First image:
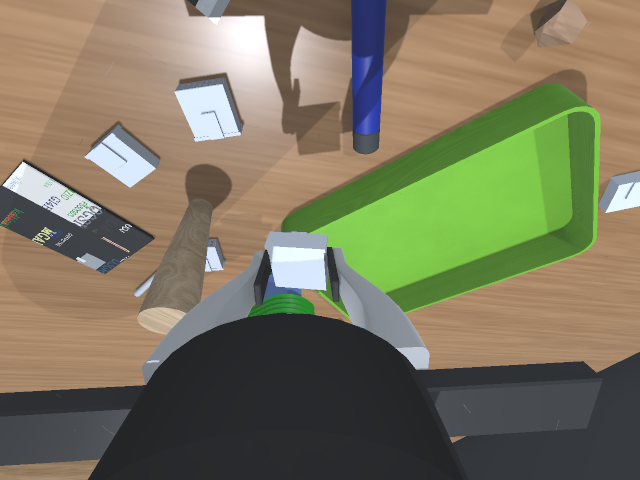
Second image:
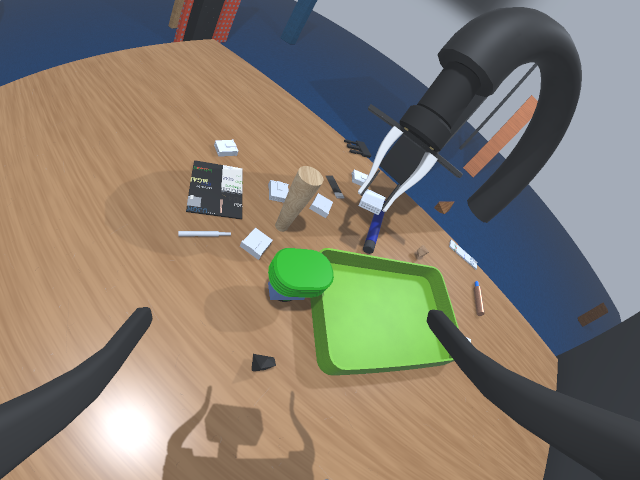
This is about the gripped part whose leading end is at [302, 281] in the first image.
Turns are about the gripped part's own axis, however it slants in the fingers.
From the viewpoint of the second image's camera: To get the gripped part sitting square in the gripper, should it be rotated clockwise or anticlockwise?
Clockwise

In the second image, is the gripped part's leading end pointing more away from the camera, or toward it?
Toward

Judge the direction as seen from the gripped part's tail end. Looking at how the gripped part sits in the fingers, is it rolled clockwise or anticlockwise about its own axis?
Clockwise

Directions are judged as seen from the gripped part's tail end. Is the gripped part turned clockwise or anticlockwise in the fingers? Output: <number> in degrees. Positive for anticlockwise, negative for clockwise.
-11
